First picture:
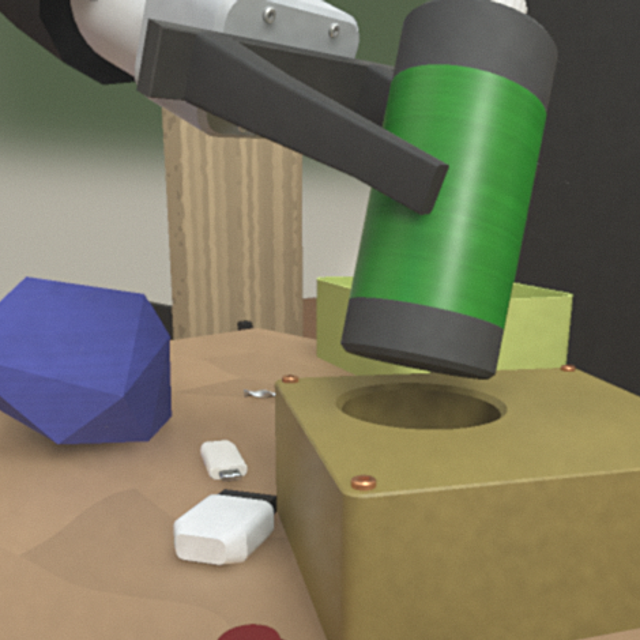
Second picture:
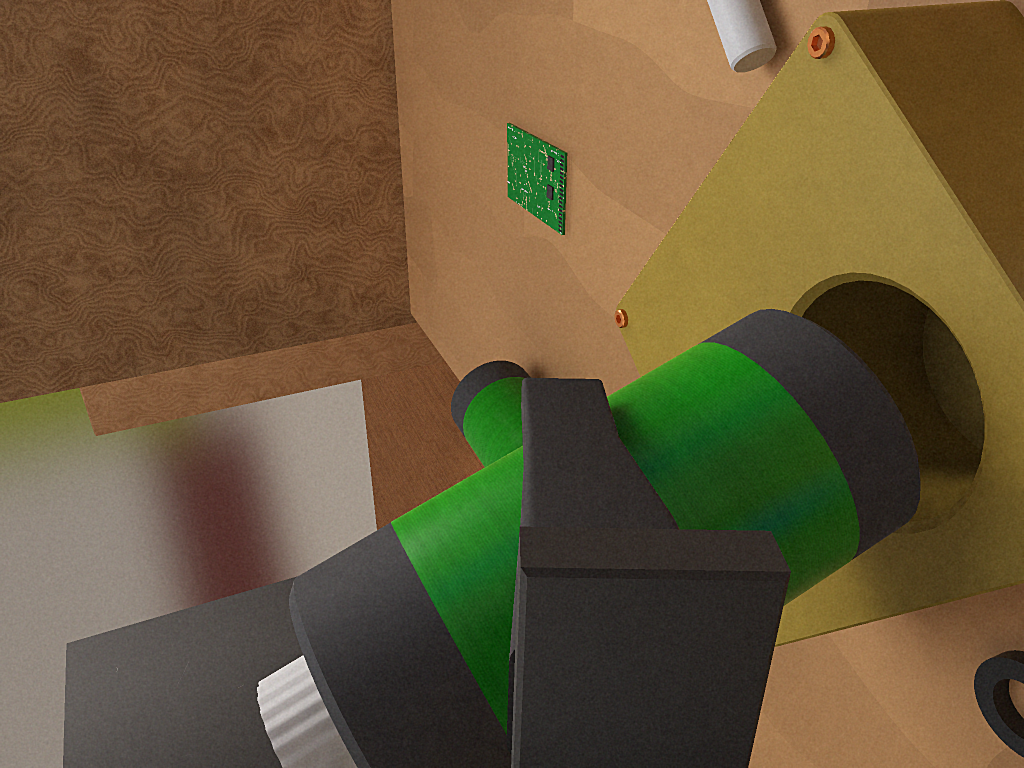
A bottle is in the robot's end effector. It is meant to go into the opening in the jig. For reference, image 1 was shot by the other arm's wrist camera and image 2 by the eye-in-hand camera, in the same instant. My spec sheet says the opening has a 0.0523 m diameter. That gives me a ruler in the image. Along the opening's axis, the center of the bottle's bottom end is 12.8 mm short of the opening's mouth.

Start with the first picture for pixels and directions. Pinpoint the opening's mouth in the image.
(422, 403)

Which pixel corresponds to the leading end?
(417, 365)

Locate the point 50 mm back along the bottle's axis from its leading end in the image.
(446, 214)

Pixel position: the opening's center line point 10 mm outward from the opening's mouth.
(423, 374)

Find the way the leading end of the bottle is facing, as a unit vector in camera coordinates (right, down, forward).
[-0.19, 0.98, -0.01]

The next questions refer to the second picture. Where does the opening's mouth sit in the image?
(865, 404)

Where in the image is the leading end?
(824, 415)

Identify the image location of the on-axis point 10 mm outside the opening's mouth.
(828, 414)

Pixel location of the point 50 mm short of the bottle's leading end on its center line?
(622, 541)

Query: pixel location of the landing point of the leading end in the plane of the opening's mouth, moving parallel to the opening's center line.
(872, 401)

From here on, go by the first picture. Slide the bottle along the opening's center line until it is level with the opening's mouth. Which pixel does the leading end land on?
(415, 403)

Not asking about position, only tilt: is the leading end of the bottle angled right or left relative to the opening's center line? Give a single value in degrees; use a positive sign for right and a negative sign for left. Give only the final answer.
-9

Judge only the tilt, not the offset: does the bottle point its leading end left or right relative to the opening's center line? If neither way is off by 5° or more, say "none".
Left

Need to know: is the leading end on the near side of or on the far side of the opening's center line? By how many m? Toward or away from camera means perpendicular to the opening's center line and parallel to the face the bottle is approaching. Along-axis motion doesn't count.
Near side, 0.0004 m

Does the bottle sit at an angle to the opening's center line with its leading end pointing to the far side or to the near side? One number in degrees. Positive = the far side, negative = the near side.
-16

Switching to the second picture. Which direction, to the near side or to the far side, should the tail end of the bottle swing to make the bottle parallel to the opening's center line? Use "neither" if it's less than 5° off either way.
Near side
